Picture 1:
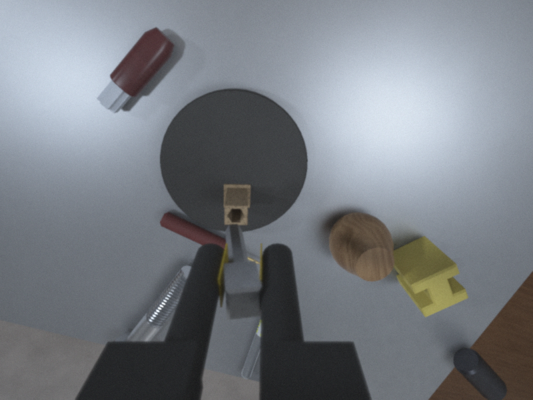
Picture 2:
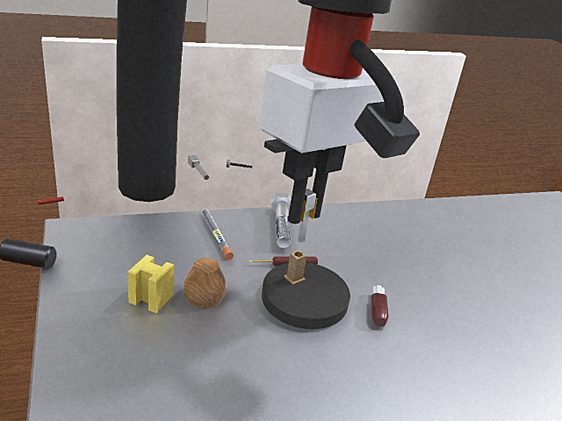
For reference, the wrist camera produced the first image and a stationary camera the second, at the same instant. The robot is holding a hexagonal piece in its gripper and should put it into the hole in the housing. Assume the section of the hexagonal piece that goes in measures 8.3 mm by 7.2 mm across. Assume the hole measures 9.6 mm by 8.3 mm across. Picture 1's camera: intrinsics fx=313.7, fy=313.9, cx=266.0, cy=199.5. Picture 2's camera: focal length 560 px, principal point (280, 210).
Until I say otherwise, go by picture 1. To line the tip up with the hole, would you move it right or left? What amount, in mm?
Right, 0.7 mm
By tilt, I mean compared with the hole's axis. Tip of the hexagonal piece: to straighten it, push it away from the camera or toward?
Toward
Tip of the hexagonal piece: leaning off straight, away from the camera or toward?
Away
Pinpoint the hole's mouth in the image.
(236, 215)
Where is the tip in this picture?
(233, 230)
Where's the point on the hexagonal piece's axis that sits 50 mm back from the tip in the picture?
(242, 288)
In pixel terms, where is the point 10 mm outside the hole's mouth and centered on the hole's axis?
(235, 223)
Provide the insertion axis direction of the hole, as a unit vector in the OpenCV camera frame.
[-0.07, -0.36, 0.93]
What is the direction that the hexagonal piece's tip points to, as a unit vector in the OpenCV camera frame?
[-0.16, -0.31, 0.94]
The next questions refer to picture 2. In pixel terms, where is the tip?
(301, 239)
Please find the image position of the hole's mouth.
(298, 254)
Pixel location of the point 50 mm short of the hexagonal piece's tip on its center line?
(306, 200)
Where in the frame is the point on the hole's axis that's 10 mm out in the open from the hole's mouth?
(299, 246)
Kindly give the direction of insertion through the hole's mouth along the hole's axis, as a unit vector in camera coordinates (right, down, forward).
[-0.12, 0.85, 0.52]
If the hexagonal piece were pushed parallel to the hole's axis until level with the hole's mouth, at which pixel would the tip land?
(298, 254)
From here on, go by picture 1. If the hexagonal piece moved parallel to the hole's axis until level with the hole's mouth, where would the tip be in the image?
(234, 216)
